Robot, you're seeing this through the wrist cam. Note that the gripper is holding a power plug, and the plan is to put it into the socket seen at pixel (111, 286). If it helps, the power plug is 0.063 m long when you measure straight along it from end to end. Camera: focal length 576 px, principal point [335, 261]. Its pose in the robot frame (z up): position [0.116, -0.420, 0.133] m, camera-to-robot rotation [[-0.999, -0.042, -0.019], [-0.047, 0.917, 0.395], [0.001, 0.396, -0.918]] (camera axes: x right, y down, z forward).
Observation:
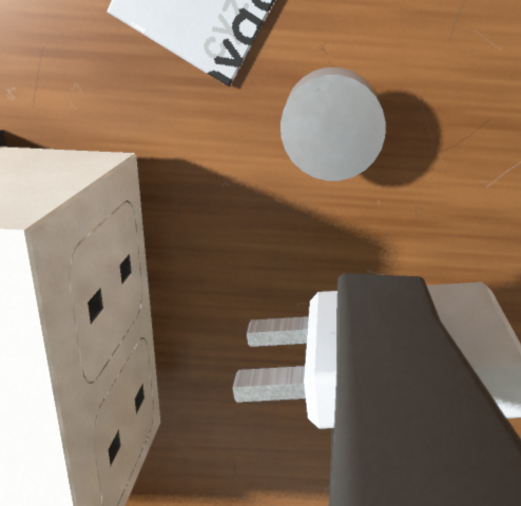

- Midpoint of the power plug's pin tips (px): [242, 357]
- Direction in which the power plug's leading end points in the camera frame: [-1.00, 0.06, 0.02]
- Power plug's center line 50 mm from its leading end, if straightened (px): [451, 365]
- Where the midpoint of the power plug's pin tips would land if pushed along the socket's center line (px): [86, 351]
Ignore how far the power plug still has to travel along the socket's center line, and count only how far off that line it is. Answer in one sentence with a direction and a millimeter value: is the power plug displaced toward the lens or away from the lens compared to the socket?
It is displaced 12.5 mm toward the lens.
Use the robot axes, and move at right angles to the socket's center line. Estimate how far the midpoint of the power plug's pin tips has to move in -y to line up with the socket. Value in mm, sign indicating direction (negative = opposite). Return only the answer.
8.1
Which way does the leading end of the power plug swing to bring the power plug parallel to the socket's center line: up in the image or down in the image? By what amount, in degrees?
Up, 5.7°
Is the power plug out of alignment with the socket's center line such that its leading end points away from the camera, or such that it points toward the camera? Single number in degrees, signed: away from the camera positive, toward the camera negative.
3.1
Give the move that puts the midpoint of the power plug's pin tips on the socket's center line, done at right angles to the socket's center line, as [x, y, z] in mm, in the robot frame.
[0.0, -8.1, -19.0]
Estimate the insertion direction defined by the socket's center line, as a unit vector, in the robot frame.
[1.00, 0.00, 0.00]
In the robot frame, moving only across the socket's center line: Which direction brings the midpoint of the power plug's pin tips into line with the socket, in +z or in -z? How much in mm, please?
-z, 19.0 mm
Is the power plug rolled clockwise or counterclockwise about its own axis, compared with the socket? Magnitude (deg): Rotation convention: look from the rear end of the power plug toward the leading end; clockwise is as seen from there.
Counterclockwise, 1.2°
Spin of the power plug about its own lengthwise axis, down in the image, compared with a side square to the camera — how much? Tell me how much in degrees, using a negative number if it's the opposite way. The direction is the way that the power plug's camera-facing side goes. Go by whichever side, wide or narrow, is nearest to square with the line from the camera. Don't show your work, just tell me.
33.4
